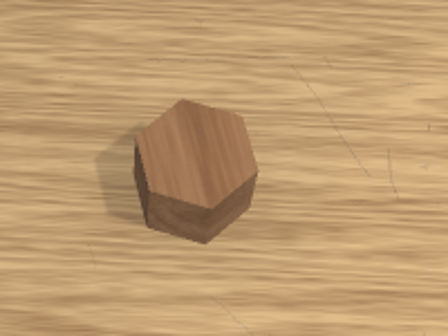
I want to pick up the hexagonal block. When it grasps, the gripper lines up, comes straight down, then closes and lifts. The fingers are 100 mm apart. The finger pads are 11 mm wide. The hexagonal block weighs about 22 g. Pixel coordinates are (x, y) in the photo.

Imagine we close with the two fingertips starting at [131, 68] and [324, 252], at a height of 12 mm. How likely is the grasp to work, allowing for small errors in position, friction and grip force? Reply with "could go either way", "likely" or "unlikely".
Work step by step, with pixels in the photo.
Way in: clear.
The fingers overlap it by 17 mm from their tips.
Width at the pads: 38 mm
Once gripped, the pads press on it head-on.
Weight: about 22 g
Center of mass: [193, 172], 14 mm horizontally from the middle of where it's gripped
The pads can hold that.
Answer: likely
